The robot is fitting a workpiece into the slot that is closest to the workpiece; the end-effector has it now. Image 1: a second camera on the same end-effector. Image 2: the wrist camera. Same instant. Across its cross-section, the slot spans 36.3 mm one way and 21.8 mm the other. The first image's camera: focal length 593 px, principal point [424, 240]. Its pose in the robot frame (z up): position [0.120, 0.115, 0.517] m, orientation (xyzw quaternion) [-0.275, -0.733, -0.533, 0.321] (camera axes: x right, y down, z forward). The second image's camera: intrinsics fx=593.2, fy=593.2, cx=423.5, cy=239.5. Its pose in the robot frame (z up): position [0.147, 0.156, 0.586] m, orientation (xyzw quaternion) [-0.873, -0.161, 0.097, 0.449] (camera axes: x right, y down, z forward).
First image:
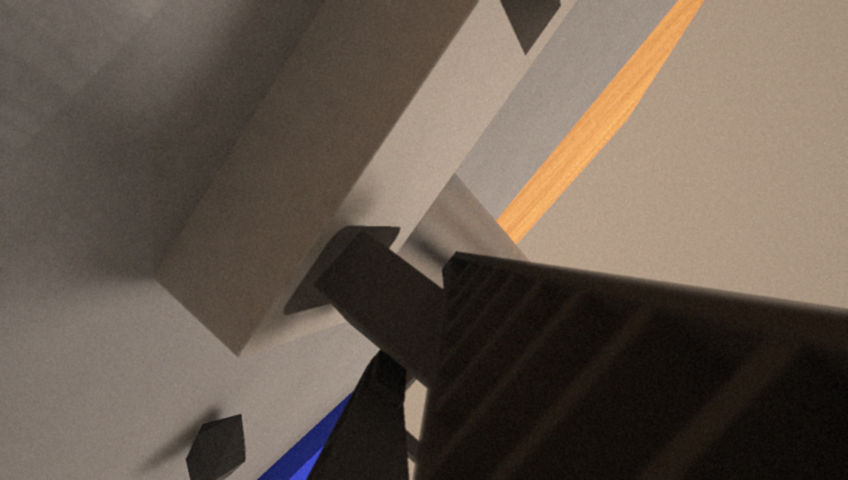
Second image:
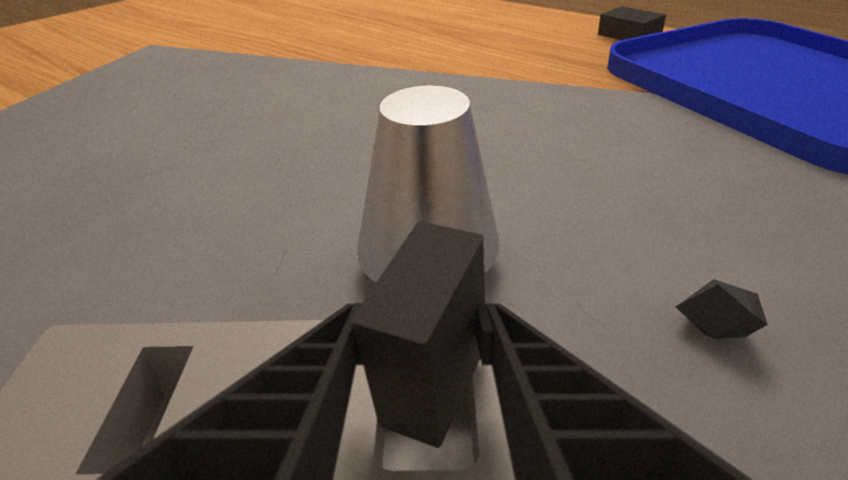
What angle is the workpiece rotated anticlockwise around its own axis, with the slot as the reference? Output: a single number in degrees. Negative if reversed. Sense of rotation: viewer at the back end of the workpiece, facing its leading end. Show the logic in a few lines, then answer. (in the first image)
Across its leading end, its midline runs from [333, 306] to [378, 255]
Matched to the slot, that would run from [338, 308] to [373, 252]
So it's rolled about 24° clockwise
=> -24
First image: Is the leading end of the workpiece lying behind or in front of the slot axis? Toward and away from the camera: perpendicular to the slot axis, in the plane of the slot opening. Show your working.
The first image: leading end at [355, 280], slot at [348, 266]
The second image: leading end at [435, 382], slot at [426, 398]
Let g be the gap along the axis, d the offset away from the first image's camera, and s the offset downward in the first image
s ≈ 1.2 mm
In the first image it looks 3.2 mm out along the axis: 0.96 g + 0.29 d = 3.2
In the second image it looks 3.4 mm out along the axis: 0.64 g + 0.72 d - 0.26 s = 3.4
Solving: g = 2.4 mm, d = 3.0 mm
=> Behind
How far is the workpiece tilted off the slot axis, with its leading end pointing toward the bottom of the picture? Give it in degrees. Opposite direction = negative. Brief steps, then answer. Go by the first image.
Leading end at [355, 280]
20 mm back along its center line: [426, 336]
If it were straight, that would be at [426, 339]
The difference has a component of 2.4 px toward the top of the picture
At about 4.85 px/mm, that's 2.4 / 4.85 = 0.5 mm
Its back end leans asin(0.5 / 20) = 1° that way, so its leading end points toward the bottom of the picture
=> 1
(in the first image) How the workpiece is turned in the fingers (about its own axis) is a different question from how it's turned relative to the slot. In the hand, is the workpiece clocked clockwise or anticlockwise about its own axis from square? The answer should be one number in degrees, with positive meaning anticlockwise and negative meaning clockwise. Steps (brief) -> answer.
Across its leading end, its midline runs from [333, 306] to [378, 255]
Square in the fingers, that would run from [338, 308] to [373, 252]
So it's rolled about 24° clockwise
=> -24
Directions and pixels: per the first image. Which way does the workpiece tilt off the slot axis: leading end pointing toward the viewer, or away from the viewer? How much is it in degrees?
7° away
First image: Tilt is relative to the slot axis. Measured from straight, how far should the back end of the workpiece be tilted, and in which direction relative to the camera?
7°, away from the camera
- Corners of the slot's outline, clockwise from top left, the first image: [339, 225], [404, 226], [354, 297], [276, 318]
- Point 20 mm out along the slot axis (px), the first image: [419, 326]
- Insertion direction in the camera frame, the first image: [-0.76, -0.60, 0.22]
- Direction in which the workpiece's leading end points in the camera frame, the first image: [-0.76, -0.55, 0.34]
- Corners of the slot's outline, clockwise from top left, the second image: [382, 341], [469, 339], [480, 469], [372, 471]
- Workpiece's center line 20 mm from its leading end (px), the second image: [427, 325]
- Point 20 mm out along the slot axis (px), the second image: [424, 334]
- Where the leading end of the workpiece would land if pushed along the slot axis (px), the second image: [435, 389]
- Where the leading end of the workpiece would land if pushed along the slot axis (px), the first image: [347, 273]
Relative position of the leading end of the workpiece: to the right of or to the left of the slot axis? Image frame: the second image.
Right
